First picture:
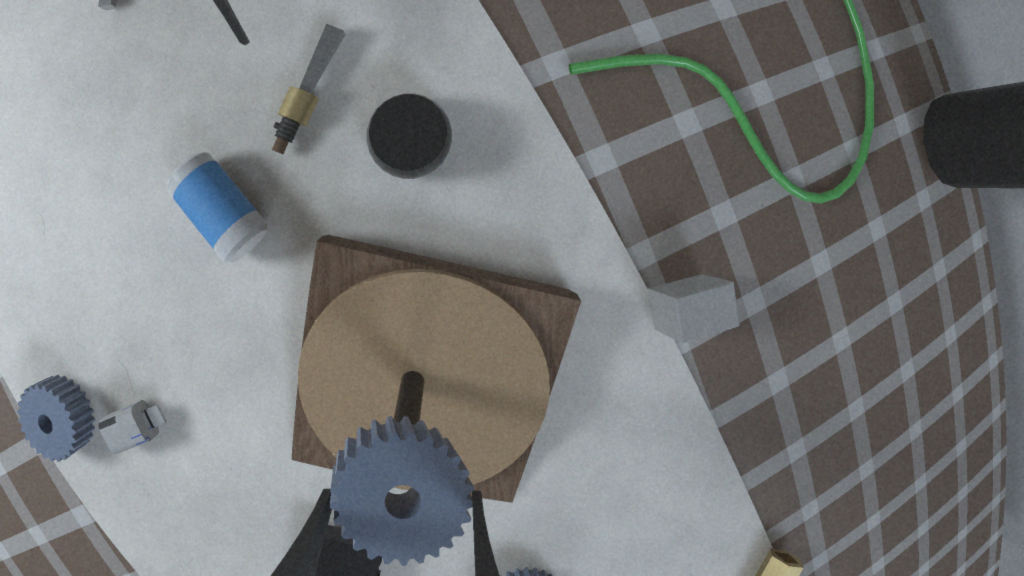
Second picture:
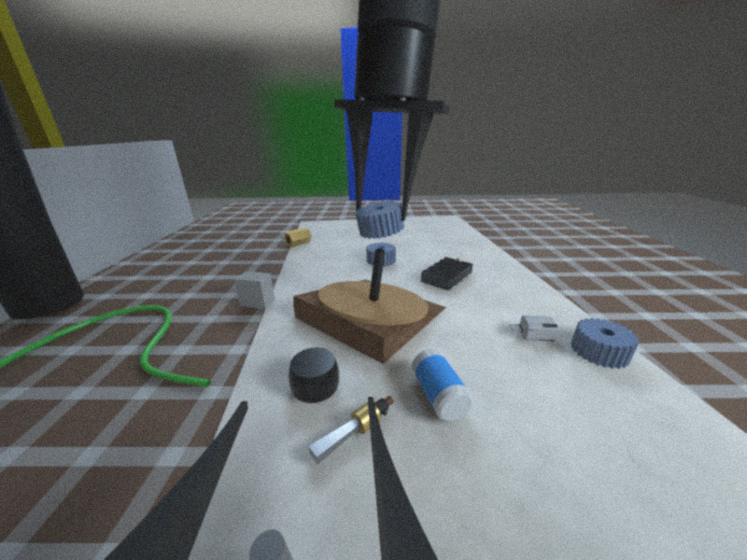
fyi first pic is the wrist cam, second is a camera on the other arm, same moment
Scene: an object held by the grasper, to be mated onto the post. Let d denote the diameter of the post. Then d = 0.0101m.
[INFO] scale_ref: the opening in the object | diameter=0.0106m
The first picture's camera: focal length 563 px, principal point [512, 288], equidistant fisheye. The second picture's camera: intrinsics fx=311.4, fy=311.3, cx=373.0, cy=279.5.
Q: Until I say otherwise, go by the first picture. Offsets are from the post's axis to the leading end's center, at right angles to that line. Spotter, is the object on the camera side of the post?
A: Yes

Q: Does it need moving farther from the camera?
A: Yes.

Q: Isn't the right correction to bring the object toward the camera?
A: No

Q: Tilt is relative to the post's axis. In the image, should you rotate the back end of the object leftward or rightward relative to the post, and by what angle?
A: Leftward, 7°

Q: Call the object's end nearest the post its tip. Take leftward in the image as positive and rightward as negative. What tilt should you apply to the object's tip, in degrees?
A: -7°

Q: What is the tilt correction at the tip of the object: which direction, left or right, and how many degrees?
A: Right, 7°

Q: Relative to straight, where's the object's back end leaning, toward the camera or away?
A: It's leaning toward the camera.

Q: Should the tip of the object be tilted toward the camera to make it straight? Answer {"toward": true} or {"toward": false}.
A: {"toward": true}
